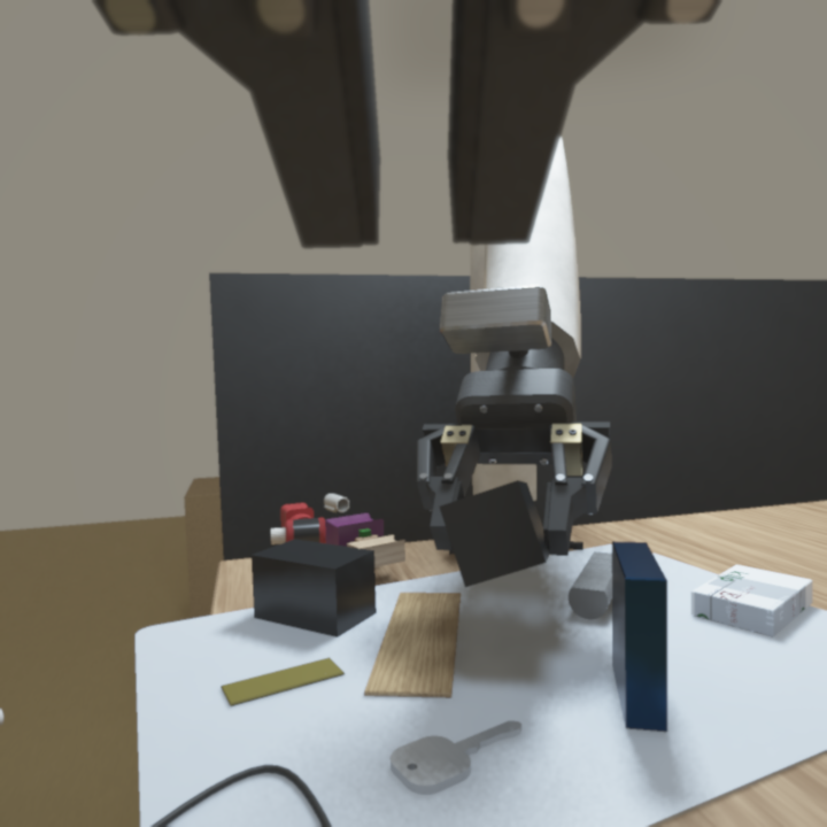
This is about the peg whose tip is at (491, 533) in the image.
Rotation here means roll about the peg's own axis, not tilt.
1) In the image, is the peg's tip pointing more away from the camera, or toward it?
toward
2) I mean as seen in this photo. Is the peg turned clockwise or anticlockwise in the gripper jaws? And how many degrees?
anticlockwise, 19.2°
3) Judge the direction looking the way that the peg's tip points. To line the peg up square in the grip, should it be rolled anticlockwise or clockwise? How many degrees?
anticlockwise, 19.2°
